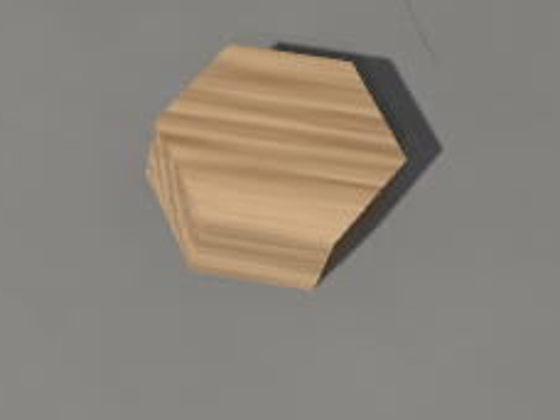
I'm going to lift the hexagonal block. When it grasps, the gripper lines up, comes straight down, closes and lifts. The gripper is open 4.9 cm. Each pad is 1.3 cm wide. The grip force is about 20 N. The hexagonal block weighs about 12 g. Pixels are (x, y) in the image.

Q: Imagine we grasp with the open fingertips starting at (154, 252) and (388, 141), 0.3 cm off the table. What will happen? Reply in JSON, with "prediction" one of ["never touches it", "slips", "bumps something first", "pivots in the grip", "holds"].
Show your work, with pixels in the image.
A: Way in: clear.
The fingers overlap it by 1.4 cm from their tips.
Width at the pads: 3.8 cm
Once gripped, the pads press on it about 5° from head-on.
Weight: about 12 g
Center of mass: (271, 166), 0.3 cm horizontally from the middle of where it's gripped
The pads can hold that.
Answer: {"prediction": "holds"}
